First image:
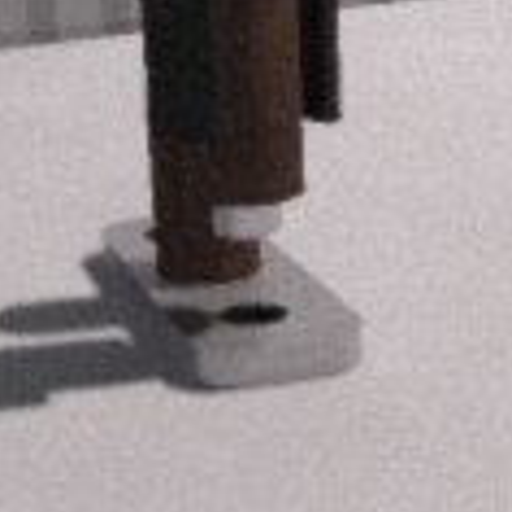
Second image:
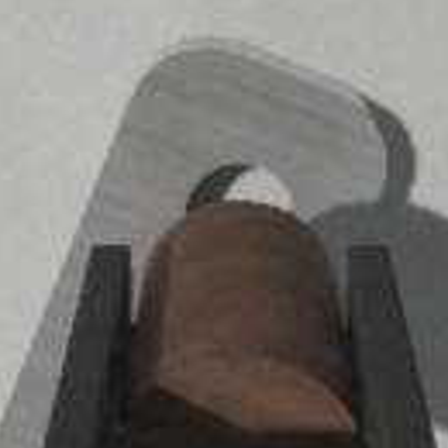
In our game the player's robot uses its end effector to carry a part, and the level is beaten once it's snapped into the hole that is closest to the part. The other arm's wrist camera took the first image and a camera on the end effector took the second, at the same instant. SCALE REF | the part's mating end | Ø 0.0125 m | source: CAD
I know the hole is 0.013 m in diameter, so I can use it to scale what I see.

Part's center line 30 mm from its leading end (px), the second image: [239, 397]
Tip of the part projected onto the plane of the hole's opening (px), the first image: [252, 314]
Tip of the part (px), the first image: [248, 229]
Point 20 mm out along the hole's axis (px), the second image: [239, 282]
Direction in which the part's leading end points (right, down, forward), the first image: [0.05, 0.96, 0.27]
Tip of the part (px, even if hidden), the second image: [239, 267]
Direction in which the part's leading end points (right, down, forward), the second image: [0.00, -0.38, 0.92]
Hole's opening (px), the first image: [252, 314]
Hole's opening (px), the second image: [239, 214]
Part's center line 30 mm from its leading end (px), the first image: [239, 60]
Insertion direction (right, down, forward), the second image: [0.00, -0.38, 0.92]
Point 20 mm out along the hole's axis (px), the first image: [247, 206]
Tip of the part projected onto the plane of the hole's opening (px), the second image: [239, 214]
